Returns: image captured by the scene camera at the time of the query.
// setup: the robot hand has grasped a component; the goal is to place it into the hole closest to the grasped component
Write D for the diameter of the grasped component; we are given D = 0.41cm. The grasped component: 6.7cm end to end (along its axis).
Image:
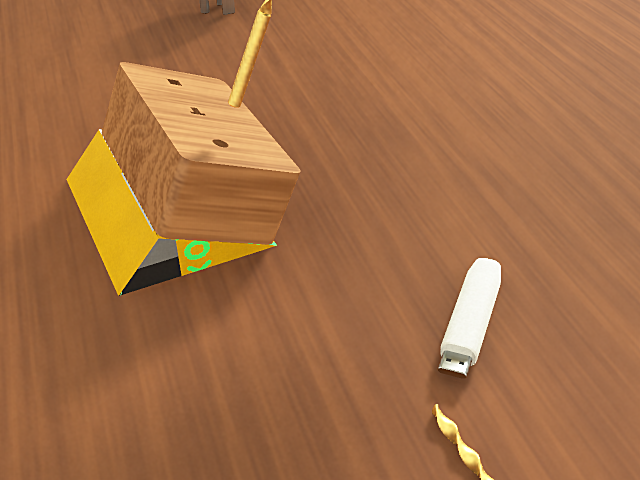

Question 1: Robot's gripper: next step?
It's lined up and straight, so push it straight in.
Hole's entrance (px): (220, 143)
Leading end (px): (233, 105)
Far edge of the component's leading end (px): (234, 103)
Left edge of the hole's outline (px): (212, 140)
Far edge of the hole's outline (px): (221, 140)
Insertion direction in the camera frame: [-0.35, 0.83, 0.43]
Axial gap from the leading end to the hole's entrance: 13.5 mm
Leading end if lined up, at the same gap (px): (233, 105)
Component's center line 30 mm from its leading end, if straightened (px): (264, 13)
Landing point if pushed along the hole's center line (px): (220, 143)
